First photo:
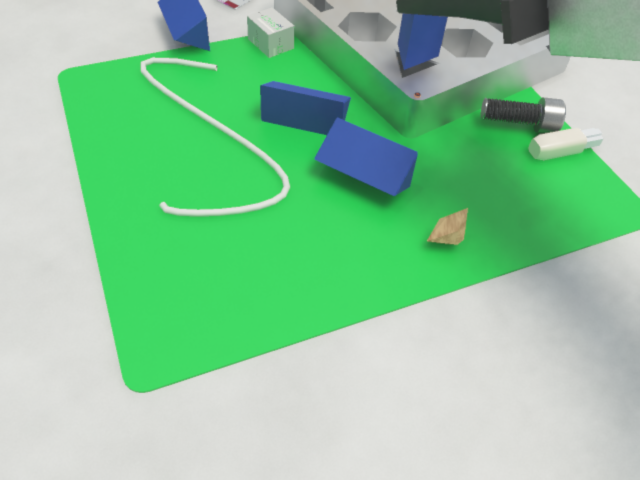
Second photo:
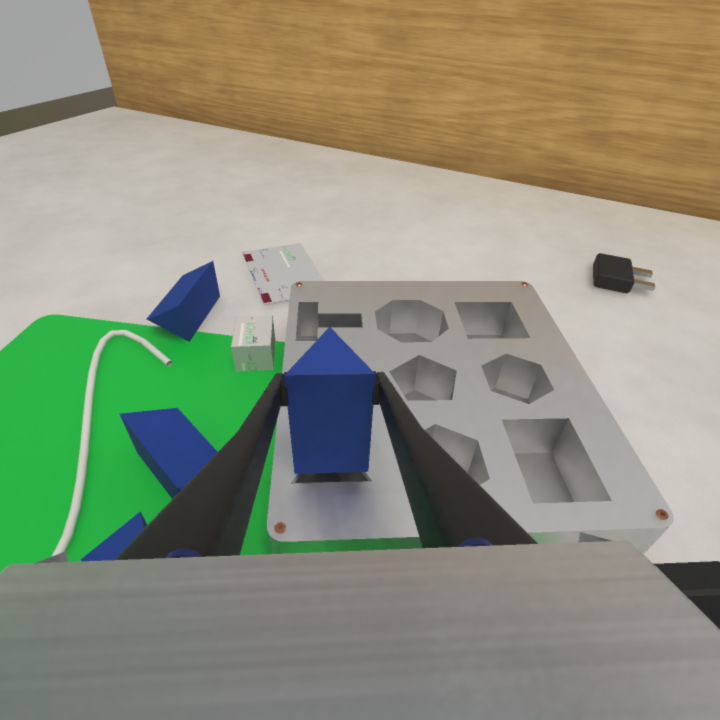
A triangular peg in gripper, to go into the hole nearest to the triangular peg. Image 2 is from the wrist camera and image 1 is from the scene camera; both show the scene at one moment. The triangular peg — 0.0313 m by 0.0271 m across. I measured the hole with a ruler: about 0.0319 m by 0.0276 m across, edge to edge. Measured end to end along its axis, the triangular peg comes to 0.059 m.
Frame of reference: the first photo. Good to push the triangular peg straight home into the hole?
Yes. It's lined up and straight, so guide it straight in.
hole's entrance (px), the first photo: [412, 63]
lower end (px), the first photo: [413, 57]
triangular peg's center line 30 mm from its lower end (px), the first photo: [420, 18]
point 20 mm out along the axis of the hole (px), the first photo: [417, 37]
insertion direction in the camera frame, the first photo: [-0.05, 0.63, 0.78]
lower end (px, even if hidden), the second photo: [331, 456]
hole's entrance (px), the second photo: [331, 462]
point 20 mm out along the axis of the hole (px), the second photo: [331, 434]
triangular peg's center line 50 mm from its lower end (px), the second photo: [330, 373]
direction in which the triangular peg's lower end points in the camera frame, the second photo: [-0.03, 0.75, 0.66]
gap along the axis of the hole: 4.7 mm
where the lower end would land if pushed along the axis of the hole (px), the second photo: [331, 462]
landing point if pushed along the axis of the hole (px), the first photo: [412, 63]
